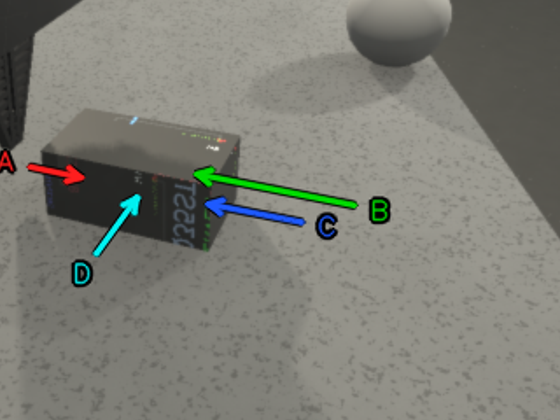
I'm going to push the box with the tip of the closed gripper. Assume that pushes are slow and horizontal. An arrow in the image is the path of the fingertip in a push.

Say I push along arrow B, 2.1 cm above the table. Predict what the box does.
It slides along with almost no turn.

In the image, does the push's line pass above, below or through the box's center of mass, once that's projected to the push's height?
Through it

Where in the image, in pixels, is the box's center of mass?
(142, 175)
